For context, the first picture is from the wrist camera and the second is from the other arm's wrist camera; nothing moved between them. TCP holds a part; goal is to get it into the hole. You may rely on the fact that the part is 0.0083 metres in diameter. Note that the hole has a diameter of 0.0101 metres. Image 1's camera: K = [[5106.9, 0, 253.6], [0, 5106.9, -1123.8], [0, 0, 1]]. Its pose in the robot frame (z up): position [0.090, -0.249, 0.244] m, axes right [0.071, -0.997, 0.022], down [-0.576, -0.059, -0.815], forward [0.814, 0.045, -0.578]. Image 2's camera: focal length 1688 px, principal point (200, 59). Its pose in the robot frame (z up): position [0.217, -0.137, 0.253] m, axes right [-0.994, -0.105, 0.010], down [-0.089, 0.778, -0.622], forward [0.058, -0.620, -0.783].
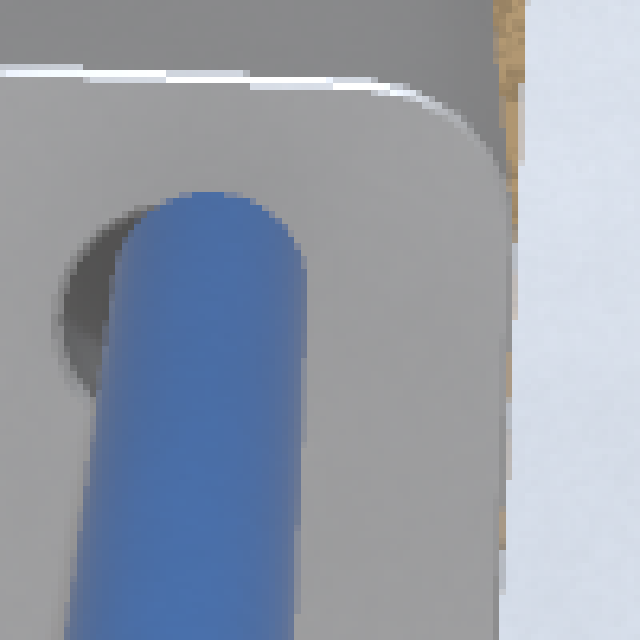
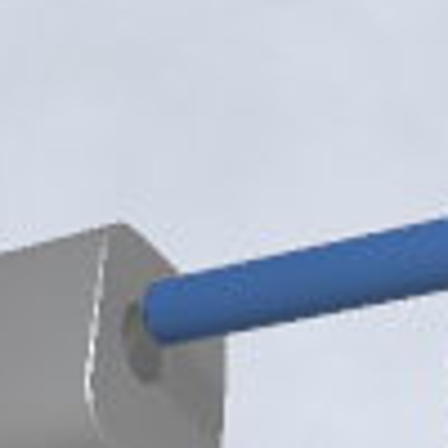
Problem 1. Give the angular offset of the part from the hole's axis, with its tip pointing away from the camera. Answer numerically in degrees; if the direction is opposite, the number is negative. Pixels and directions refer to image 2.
-1
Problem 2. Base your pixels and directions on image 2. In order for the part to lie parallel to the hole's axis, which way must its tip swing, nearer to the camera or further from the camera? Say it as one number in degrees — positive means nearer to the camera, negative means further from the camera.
-1
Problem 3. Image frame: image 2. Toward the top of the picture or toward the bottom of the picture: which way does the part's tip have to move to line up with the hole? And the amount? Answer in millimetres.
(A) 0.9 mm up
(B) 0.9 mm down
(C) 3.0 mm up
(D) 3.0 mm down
D
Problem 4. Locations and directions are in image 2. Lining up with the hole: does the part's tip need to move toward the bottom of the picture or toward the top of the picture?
down
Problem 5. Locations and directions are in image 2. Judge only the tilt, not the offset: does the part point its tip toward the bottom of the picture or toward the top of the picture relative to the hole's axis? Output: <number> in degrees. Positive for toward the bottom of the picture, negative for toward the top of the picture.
-1
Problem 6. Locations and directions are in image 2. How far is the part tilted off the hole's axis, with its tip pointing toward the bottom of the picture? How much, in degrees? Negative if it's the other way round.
-1
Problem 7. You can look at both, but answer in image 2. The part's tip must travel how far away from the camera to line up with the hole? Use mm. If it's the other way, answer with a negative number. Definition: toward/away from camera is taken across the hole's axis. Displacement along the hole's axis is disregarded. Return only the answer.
2.0
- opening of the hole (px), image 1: (178, 325)
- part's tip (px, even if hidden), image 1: (210, 280)
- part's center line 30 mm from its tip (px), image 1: (183, 595)
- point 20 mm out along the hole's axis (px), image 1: (162, 514)
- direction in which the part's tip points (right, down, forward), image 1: [0.02, -0.11, 0.99]
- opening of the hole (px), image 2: (145, 342)
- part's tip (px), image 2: (156, 314)
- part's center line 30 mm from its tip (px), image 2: (380, 267)
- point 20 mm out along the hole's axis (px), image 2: (287, 310)
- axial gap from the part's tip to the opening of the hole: 3.6 mm
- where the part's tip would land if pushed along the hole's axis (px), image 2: (131, 320)
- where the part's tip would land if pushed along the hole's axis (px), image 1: (212, 250)
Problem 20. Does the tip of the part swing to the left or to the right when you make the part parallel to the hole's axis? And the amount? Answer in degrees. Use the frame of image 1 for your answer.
0°
